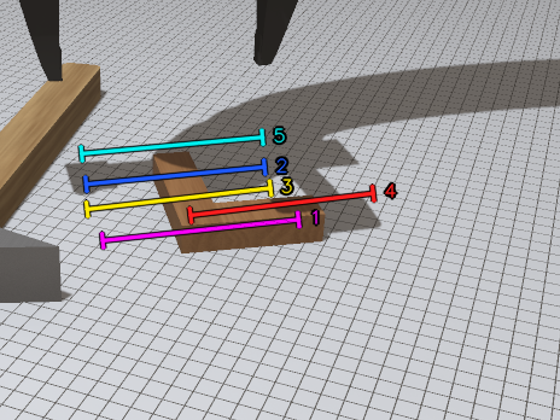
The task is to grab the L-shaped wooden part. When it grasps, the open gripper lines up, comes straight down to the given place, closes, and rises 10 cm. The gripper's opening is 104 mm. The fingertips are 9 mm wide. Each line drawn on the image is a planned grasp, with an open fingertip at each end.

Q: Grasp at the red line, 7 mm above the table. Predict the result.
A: A finger hits the L-shaped wooden part on the way in.
